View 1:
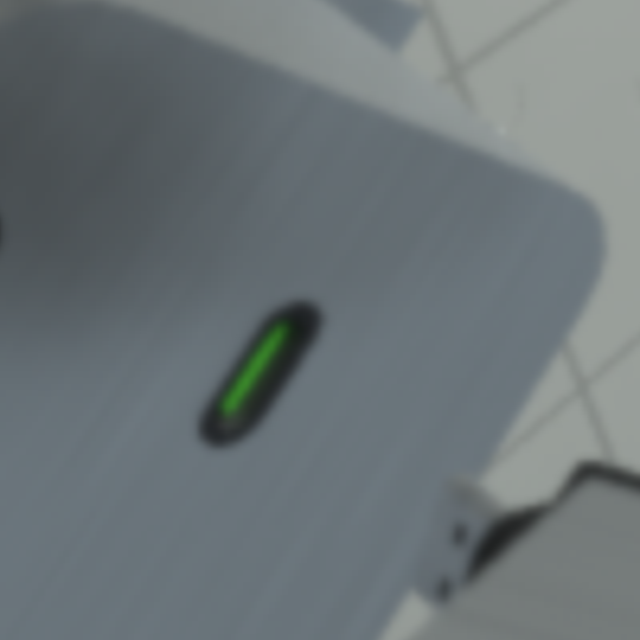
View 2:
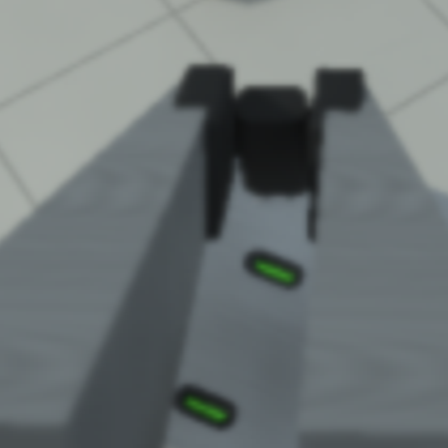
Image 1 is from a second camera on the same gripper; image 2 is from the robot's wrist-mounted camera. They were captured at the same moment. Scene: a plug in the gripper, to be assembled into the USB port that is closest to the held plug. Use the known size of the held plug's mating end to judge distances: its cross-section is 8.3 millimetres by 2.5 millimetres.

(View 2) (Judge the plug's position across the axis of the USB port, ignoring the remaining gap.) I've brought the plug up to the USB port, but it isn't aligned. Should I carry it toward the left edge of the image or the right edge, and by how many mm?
The left edge, 1 mm
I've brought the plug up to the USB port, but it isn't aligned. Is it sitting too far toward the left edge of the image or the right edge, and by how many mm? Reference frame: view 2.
The right edge, 1 mm
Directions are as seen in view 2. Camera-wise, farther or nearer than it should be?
Farther
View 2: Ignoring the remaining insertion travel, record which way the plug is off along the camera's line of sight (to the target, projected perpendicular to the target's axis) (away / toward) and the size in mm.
Away, 3 mm
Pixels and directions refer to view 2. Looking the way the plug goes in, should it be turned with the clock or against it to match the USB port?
With it
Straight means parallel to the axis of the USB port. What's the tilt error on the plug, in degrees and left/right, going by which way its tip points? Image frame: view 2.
2° right
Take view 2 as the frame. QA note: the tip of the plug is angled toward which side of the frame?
Right
